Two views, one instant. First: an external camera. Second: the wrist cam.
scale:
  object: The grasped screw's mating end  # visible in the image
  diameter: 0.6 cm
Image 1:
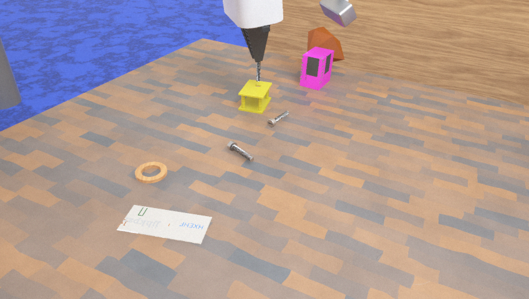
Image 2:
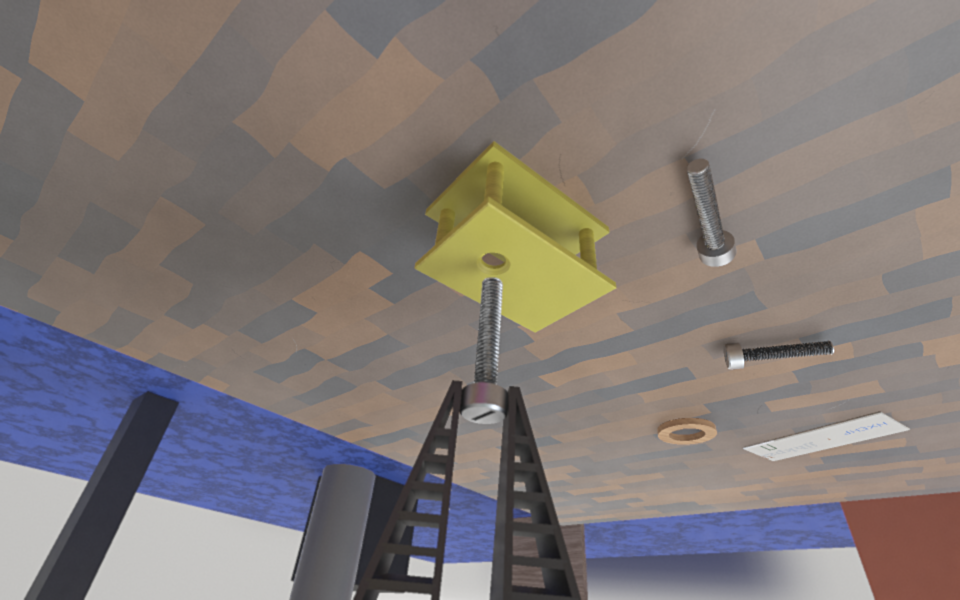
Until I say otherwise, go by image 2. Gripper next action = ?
It's lined up and straight, so guide it straight in.
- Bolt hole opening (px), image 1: x=258, y=85
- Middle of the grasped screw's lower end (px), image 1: x=258, y=80
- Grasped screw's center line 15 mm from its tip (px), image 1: x=258, y=71
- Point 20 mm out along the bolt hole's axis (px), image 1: x=258, y=72
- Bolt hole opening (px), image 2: x=493, y=264
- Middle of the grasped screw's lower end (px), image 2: x=492, y=282
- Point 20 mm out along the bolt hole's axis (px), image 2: x=489, y=320
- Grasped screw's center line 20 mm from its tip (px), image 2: x=488, y=342
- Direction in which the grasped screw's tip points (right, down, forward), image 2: [0.07, -0.81, 0.59]
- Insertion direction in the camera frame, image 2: [0.07, -0.80, 0.59]
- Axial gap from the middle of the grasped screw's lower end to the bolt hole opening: 6.9 mm
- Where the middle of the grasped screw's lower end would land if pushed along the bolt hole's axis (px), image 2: x=493, y=264
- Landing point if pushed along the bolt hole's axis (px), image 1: x=258, y=85
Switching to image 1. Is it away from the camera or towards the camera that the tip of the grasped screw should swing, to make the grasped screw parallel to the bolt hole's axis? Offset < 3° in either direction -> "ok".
ok
